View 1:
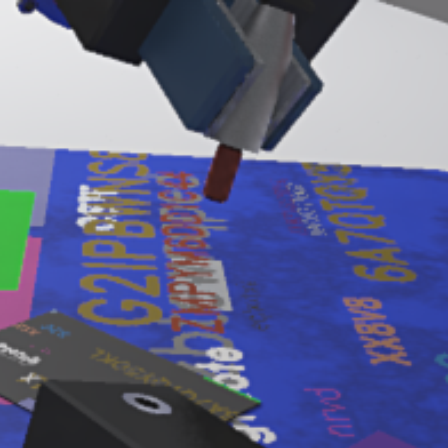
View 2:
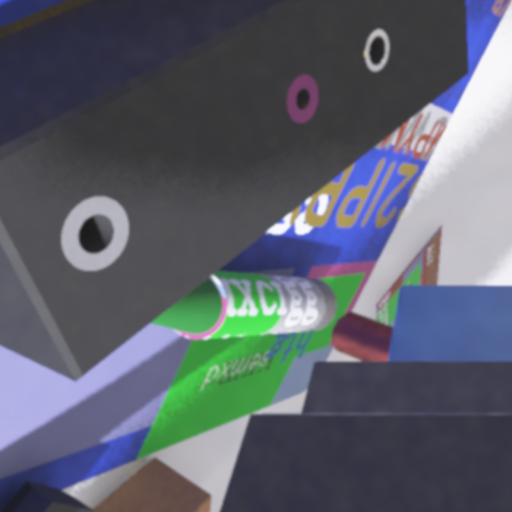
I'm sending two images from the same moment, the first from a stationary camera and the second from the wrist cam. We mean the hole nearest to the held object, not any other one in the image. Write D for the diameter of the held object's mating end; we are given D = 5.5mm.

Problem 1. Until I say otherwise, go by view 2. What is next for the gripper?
It's lined up and straight, so push it straight in.
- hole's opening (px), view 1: (147, 403)
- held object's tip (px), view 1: (213, 200)
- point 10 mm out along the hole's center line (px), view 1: (161, 360)
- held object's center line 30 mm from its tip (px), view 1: (265, 43)
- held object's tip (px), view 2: (340, 329)
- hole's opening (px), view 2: (96, 234)
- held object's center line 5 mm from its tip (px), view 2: (372, 342)
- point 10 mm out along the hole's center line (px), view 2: (145, 253)
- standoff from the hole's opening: 44.7 mm
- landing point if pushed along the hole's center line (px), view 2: (95, 234)
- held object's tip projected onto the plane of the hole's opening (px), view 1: (146, 403)
